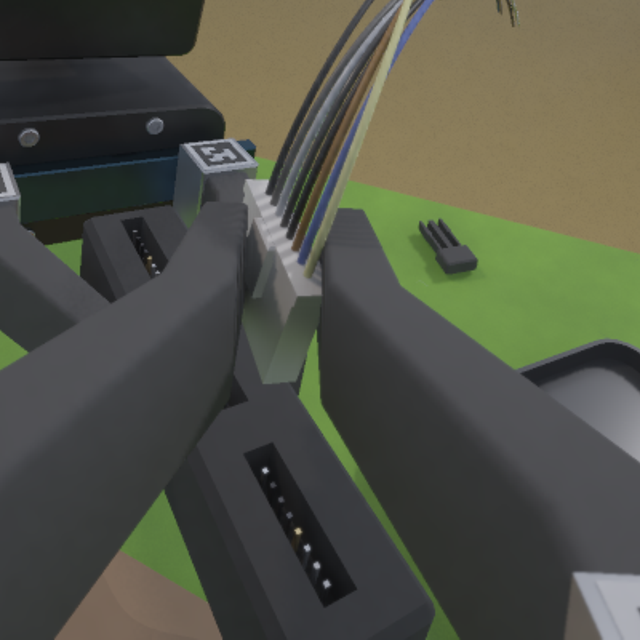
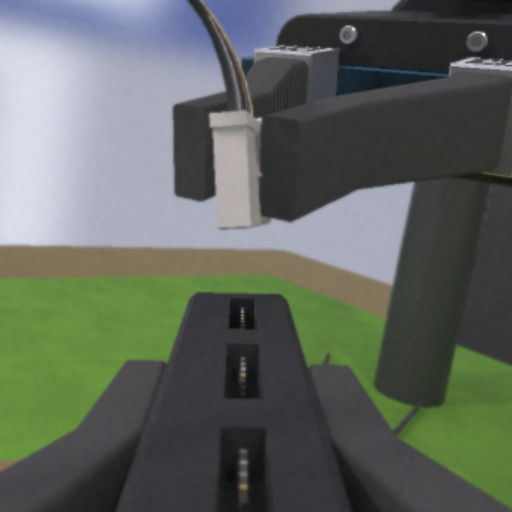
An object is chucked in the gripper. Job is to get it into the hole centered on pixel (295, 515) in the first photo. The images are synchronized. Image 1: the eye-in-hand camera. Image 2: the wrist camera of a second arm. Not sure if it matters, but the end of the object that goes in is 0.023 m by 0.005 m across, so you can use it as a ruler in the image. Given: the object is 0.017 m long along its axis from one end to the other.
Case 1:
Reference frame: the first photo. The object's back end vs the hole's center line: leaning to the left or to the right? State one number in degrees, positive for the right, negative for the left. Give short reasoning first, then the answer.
Leading end at (256, 319)
10 mm back along its center line: (273, 270)
If it were straight, that would be at (266, 266)
The difference has a component of 7.5 px to the right
At about 6.76 px/mm, that's 7.5 / 6.76 = 1.1 mm
Its back end leans asin(1.1 / 10) = 6° that way, so its leading end points to the left
Final answer: 6
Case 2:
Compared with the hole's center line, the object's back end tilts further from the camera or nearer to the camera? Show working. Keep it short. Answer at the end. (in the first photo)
If it were straight, the object would be seen about 49° from end-on
It's seen about 47° from end-on
Its back end leans 49 - 47 = 2° nearer to the camera, so its leading end points further from the camera
Final answer: Nearer
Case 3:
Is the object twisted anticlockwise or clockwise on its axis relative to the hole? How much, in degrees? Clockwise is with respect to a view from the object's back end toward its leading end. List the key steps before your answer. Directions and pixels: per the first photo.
Across its leading end, its midline runs from (240, 320) to (271, 319)
Matched to the hole, that would run from (241, 323) to (270, 316)
So it's rolled about 10° clockwise
Final answer: 10° clockwise
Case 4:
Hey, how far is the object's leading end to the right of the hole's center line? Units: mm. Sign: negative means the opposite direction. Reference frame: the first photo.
-11.8
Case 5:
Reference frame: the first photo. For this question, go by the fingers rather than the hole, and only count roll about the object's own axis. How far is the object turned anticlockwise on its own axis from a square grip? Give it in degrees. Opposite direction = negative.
21
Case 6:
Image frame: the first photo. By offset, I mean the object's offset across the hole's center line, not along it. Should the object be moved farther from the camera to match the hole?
No
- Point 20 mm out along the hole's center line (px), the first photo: (321, 411)
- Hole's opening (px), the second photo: (242, 312)
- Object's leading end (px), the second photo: (247, 226)
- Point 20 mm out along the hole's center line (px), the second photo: (244, 212)
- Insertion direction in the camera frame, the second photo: [-0.02, 0.99, 0.12]
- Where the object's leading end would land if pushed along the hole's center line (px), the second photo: (244, 340)
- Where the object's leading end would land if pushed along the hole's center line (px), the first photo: (237, 414)
